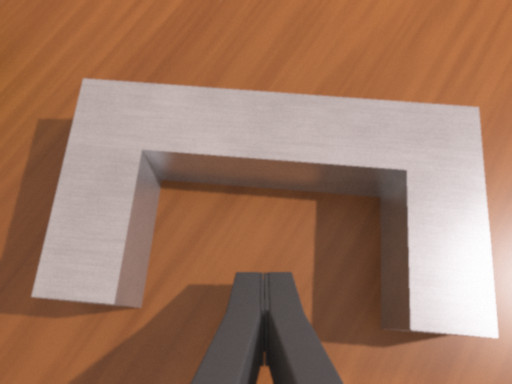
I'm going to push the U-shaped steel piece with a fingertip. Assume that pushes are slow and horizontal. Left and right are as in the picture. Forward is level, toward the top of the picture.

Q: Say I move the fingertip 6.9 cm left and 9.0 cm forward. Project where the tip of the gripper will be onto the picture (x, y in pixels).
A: (93, 73)

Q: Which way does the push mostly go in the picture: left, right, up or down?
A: up

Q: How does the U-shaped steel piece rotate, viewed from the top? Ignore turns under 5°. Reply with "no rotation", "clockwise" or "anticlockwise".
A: clockwise

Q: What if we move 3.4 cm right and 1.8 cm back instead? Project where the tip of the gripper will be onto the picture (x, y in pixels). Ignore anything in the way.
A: (365, 354)
